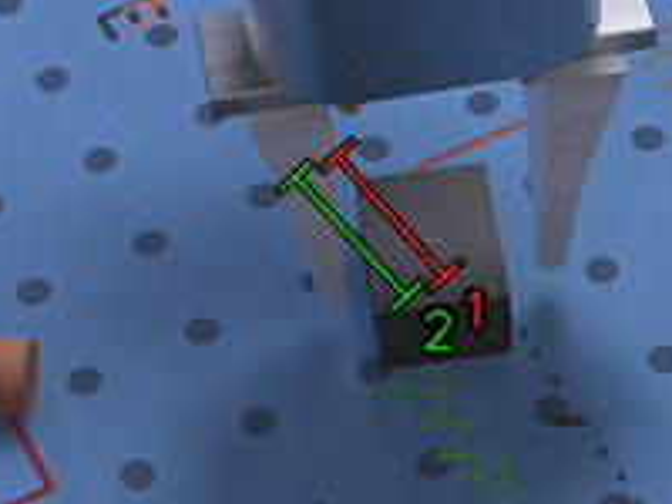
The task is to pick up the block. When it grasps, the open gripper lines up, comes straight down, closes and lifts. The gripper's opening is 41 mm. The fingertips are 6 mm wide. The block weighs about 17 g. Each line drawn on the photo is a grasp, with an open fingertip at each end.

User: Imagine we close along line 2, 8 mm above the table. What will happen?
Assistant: A finger hits the block on the way in.
